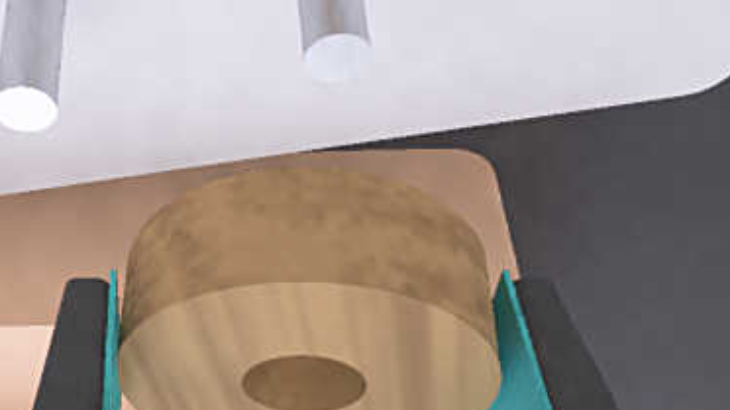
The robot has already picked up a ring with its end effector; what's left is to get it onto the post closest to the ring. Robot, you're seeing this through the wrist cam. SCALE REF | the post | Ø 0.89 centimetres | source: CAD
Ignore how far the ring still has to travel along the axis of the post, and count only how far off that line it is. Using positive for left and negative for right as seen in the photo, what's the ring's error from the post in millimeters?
+7.0 mm

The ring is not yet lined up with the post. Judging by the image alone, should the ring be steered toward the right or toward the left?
Toward the right

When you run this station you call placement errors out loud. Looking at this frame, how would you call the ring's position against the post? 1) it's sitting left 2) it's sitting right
1

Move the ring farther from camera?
Yes

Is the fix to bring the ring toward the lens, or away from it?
Away from the lens, 1.6 mm.

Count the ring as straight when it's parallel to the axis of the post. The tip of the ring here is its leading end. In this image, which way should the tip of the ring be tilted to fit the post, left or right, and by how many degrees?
Left, 4 degrees

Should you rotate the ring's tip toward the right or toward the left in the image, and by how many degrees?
Toward the left, 4°
